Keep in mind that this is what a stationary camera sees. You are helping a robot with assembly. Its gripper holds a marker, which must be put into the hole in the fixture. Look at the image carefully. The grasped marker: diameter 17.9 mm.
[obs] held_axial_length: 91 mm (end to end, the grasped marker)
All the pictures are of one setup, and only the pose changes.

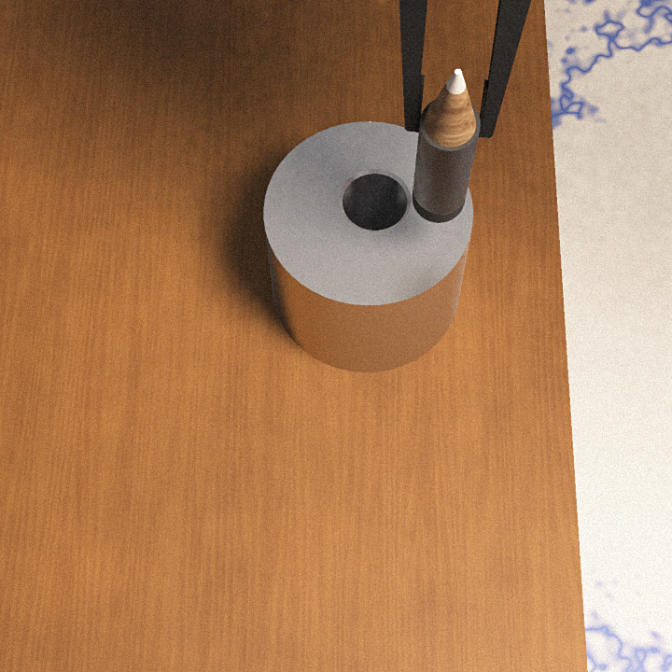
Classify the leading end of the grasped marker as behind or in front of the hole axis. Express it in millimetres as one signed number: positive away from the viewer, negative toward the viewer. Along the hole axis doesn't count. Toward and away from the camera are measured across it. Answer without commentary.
-17.2
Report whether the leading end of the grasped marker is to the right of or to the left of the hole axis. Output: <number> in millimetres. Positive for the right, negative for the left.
22.3
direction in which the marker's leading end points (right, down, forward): [0.02, 0.28, 0.96]

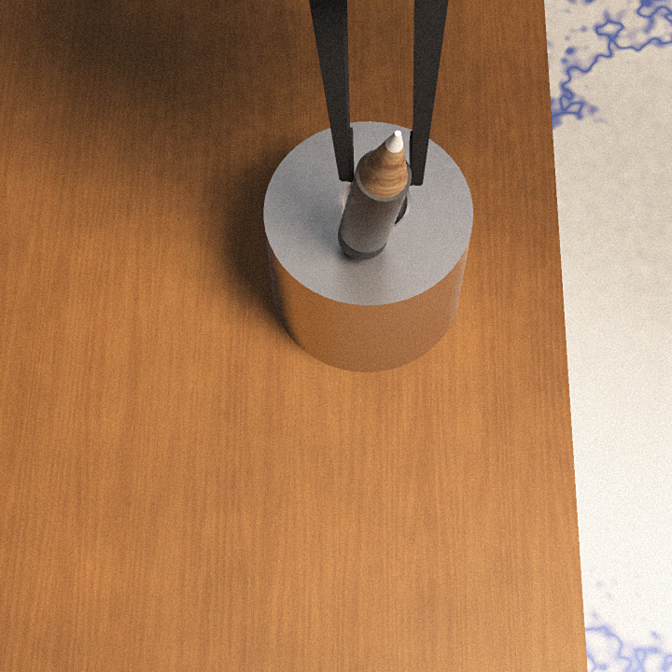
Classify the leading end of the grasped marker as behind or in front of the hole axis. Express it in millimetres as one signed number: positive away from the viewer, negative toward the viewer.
-18.9
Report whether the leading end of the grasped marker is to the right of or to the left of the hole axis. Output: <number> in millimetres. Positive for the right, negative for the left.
-4.3
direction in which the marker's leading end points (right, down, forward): [-0.10, 0.26, 0.96]

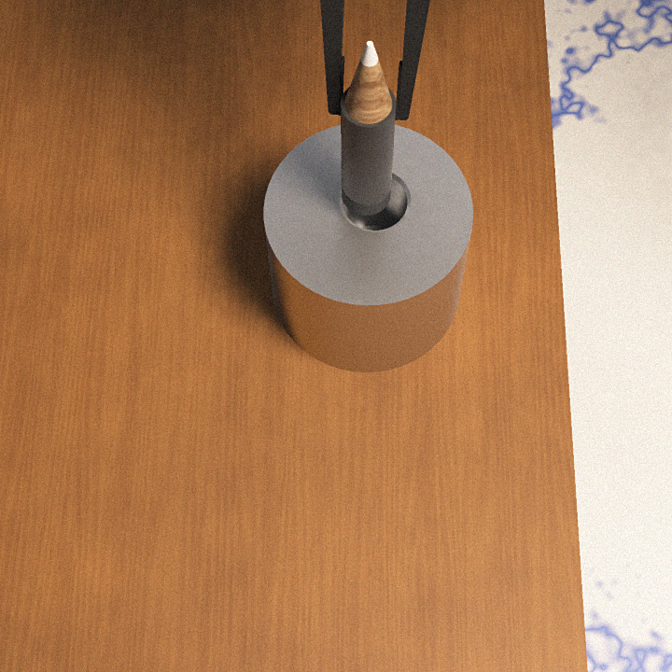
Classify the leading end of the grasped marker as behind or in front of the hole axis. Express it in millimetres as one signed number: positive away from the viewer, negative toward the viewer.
-2.2
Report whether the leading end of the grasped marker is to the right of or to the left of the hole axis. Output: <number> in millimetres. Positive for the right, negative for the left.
-3.3
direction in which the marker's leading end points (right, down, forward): [0.01, 0.40, 0.92]

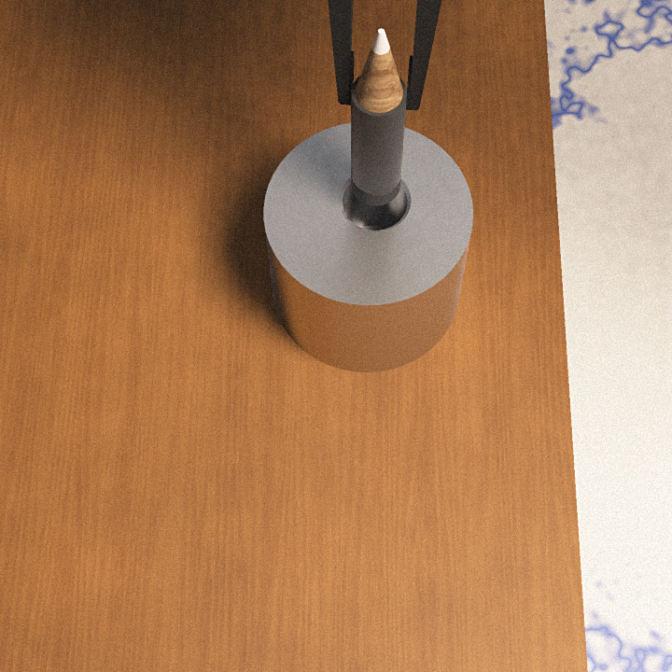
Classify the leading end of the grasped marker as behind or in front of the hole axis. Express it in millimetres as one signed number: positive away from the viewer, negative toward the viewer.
0.0
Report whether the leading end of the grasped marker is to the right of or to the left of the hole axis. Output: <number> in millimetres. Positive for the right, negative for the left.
0.0
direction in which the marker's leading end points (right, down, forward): [0.01, 0.40, 0.92]

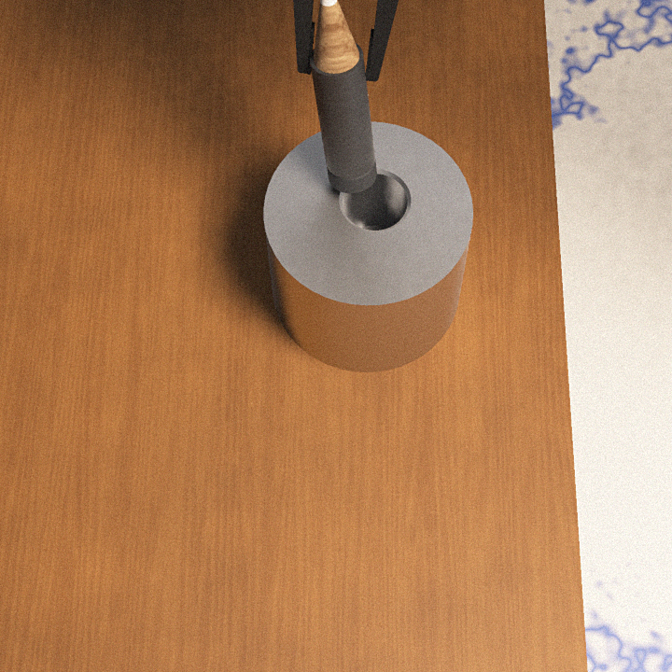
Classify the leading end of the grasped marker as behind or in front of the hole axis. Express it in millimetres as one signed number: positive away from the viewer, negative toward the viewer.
6.8
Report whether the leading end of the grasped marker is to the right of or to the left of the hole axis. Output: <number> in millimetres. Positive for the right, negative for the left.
-8.3
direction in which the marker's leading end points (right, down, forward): [0.10, 0.58, 0.81]

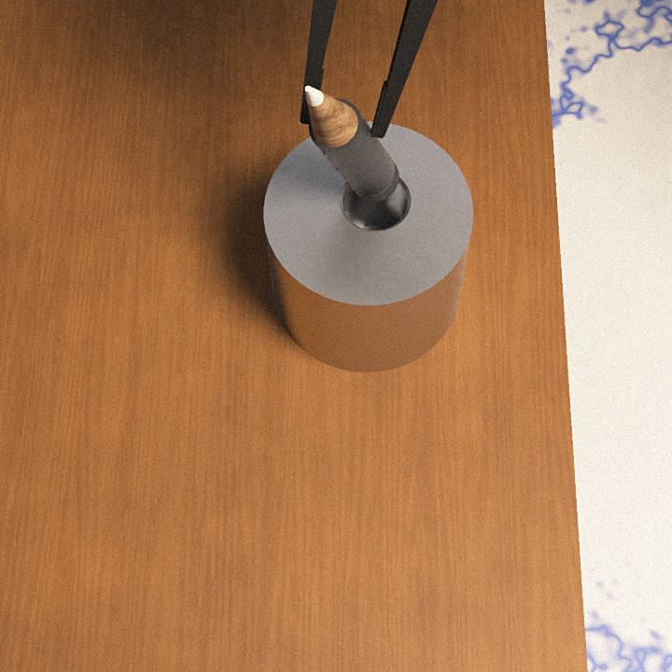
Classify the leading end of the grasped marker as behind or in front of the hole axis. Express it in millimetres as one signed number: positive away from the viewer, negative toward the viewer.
6.6
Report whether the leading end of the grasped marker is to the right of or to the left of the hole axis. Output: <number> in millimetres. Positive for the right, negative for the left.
0.1
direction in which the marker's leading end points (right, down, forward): [0.26, 0.19, 0.95]

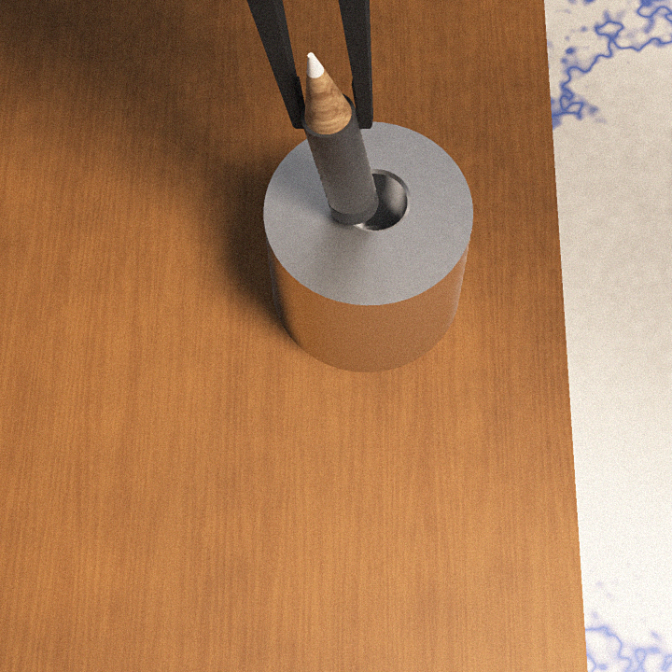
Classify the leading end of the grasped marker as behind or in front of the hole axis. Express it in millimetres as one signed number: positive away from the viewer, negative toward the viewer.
-4.5
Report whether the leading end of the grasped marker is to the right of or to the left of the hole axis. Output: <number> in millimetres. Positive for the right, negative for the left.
-7.4
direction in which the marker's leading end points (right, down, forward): [0.16, 0.41, 0.90]

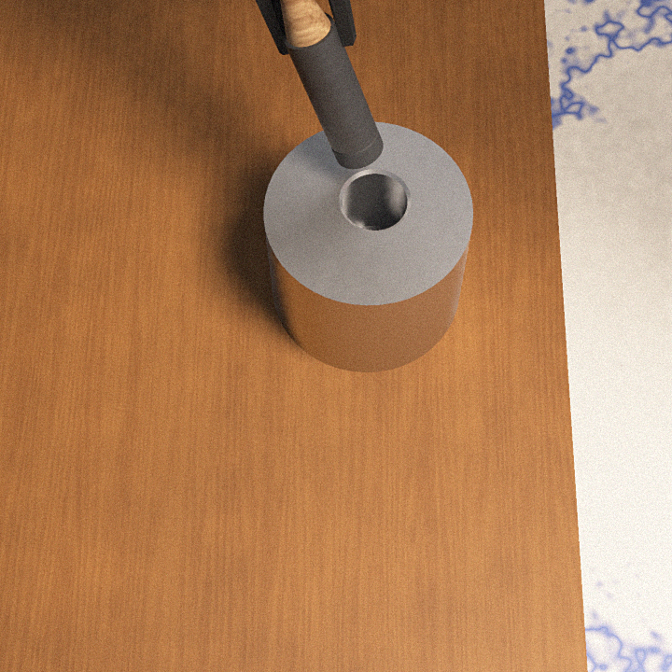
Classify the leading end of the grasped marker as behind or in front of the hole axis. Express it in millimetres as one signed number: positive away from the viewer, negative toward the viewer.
11.2
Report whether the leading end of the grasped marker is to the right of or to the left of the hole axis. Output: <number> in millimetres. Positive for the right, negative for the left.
-5.8
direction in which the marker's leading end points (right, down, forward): [0.30, 0.58, 0.76]
